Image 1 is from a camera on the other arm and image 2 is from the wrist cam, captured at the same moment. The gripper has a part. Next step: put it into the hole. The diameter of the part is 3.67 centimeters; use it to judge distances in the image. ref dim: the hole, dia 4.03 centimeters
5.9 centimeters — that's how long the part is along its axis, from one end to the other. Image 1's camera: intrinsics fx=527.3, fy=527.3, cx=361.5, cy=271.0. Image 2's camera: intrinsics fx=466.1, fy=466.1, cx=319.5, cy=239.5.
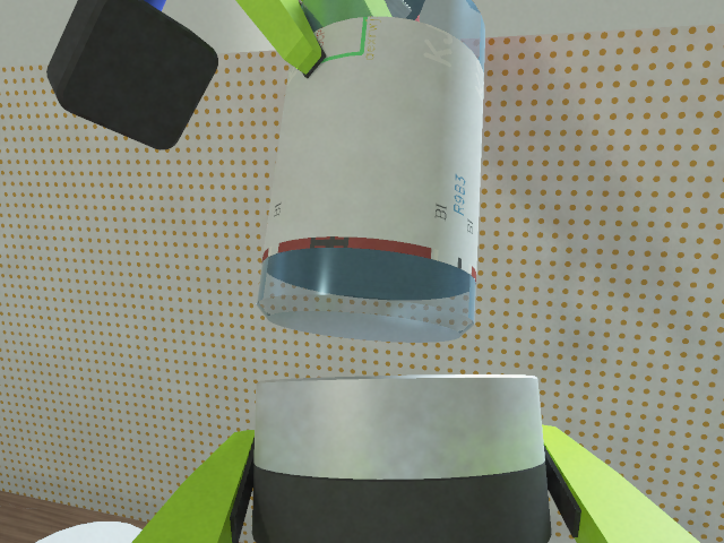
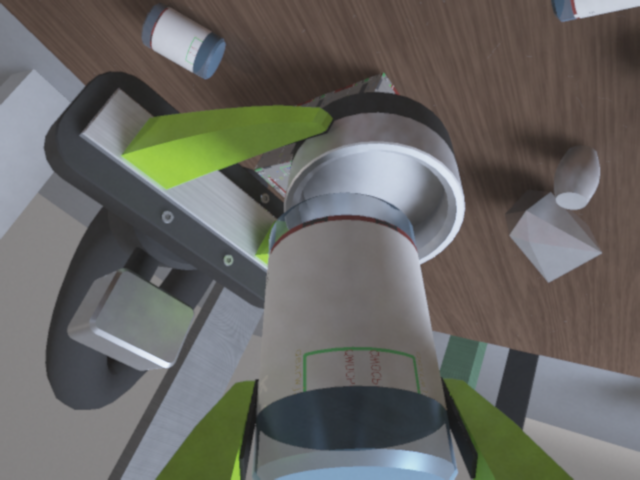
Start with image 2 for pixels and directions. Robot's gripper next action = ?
Tilt the part's tail end 4° left and 4° towards the camera, pivoting on its leading end. Shift the part 8 mm right. Then guide it straight in.
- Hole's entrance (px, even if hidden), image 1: x=394, y=379
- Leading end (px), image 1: x=363, y=329
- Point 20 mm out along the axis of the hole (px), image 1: x=391, y=270
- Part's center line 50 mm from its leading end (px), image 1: x=386, y=71
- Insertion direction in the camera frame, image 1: [0.02, 0.97, -0.23]
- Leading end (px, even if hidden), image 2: x=341, y=237
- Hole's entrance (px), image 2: x=372, y=217
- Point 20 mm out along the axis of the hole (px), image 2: x=373, y=274
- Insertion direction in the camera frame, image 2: [0.07, -0.72, 0.69]
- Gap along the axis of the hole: 8 mm
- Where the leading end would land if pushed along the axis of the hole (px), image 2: x=342, y=215
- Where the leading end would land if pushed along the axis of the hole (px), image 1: x=364, y=379

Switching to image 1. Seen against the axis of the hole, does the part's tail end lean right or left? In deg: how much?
Right, 6°

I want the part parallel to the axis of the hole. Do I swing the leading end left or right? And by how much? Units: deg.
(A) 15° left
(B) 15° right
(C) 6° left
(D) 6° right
D

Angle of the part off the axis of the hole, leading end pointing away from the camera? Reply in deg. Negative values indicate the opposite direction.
-1
